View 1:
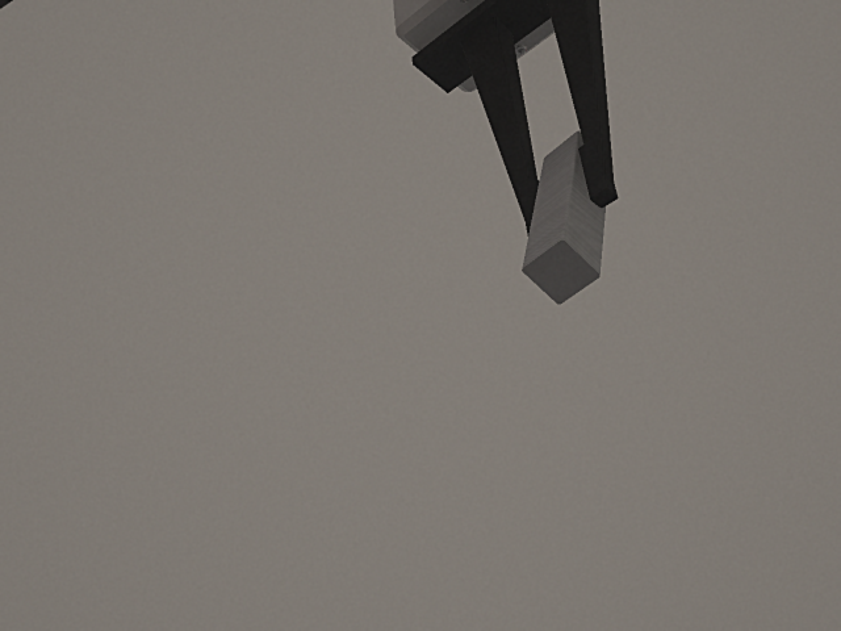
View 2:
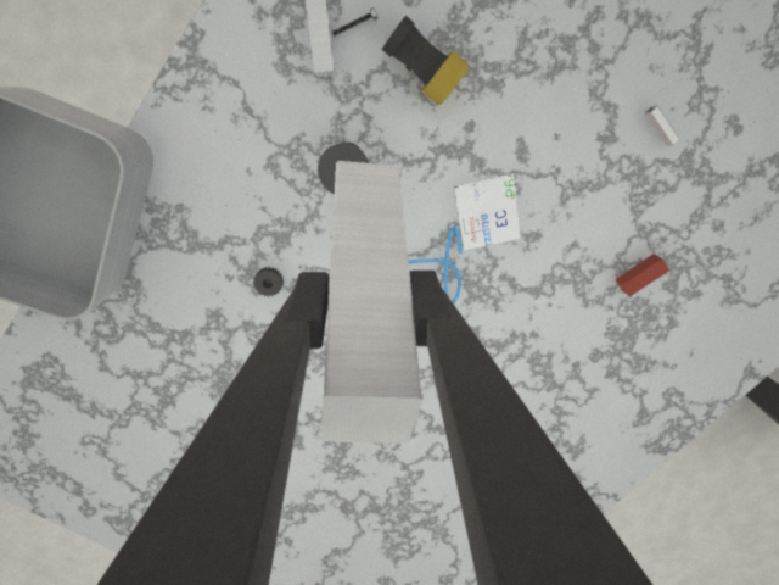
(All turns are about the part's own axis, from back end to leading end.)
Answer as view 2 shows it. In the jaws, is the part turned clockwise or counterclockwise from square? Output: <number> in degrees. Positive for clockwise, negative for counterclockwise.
6
